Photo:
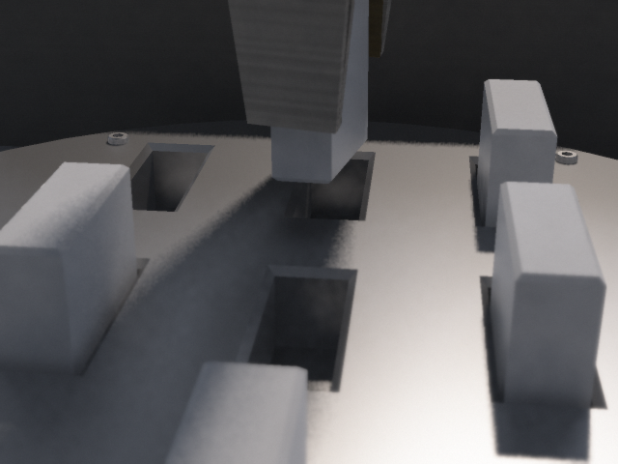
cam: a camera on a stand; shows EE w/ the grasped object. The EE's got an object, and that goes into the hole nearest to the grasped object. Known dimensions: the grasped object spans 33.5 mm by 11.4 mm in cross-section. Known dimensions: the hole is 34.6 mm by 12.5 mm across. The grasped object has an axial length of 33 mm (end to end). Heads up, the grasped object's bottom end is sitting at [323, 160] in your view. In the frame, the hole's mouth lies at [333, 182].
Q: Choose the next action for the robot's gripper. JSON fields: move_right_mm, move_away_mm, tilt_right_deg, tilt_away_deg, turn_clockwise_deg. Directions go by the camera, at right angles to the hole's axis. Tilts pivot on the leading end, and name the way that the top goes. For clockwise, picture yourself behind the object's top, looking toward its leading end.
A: {"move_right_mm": 2.1, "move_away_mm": 0.8, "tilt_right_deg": 1, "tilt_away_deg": -6, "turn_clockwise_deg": -8}
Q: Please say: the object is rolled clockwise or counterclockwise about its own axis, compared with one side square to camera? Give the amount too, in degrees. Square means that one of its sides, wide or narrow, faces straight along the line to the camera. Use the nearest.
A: clockwise, 14°
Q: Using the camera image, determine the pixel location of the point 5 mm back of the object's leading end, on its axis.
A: [322, 136]
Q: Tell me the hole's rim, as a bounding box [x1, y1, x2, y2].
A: [291, 151, 369, 217]
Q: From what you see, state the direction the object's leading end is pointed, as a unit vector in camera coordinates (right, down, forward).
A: [0.01, 0.95, 0.31]
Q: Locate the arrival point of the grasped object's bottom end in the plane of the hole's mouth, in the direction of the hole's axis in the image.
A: [322, 183]
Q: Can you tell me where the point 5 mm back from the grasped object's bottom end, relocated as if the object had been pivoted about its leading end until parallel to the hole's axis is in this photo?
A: [323, 137]
